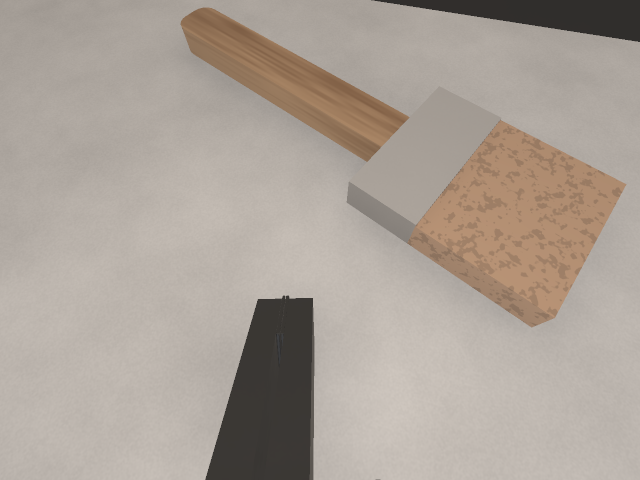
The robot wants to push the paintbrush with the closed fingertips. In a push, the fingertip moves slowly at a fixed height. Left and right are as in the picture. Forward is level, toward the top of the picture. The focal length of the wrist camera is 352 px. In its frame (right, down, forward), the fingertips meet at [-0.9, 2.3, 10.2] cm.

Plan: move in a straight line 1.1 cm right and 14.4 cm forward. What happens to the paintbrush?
It slides, and turns clockwise by about 30° (seen from above).
